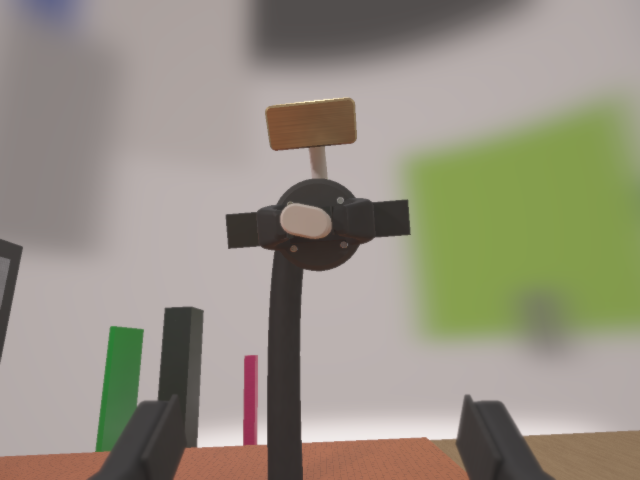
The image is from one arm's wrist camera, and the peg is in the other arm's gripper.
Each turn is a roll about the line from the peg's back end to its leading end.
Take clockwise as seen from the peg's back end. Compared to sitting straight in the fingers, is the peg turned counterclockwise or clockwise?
counterclockwise
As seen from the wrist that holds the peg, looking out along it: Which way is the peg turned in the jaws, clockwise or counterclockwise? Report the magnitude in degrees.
16° counterclockwise
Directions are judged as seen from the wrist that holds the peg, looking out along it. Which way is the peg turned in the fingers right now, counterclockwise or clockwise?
counterclockwise
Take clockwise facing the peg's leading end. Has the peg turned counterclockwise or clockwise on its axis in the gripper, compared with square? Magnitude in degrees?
16° clockwise
